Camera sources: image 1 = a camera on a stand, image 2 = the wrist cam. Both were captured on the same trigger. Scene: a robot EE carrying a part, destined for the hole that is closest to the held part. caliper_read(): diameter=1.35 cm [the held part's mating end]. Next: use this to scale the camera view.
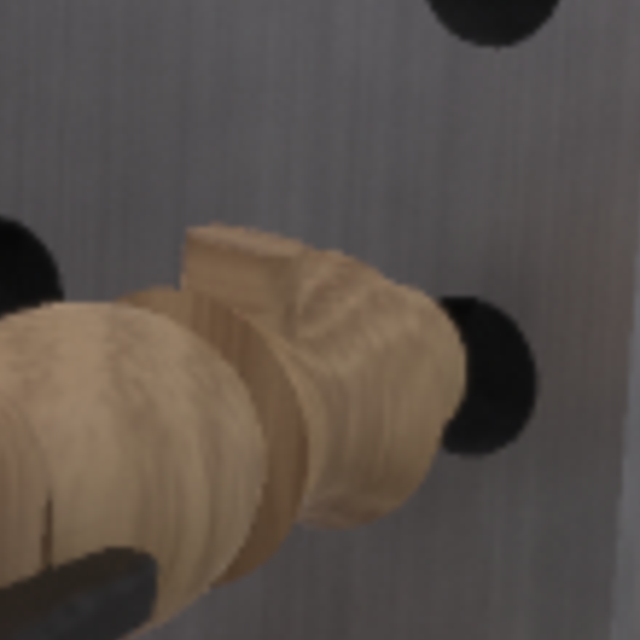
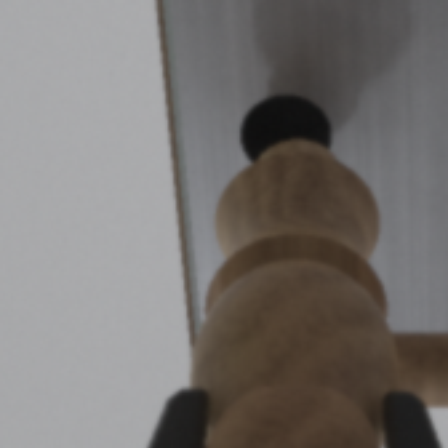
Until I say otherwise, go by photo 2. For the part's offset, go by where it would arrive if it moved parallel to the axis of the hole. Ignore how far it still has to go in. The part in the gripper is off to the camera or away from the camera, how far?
Away from the camera, 2.4 mm.

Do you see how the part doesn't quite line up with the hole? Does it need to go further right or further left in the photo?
It needs to go further left.
